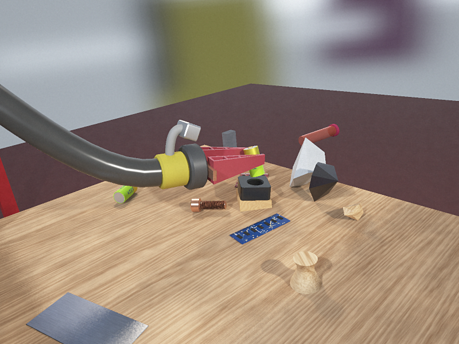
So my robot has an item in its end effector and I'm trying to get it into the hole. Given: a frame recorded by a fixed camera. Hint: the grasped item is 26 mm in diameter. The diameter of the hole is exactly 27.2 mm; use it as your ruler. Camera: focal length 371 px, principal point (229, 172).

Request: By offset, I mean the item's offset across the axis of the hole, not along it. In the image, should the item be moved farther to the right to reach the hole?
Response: No
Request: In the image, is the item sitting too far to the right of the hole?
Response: Yes
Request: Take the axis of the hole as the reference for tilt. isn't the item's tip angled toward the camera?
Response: yes
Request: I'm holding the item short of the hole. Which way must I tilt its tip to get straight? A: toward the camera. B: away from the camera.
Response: B
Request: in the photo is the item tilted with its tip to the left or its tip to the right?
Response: right
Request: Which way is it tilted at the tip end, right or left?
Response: right
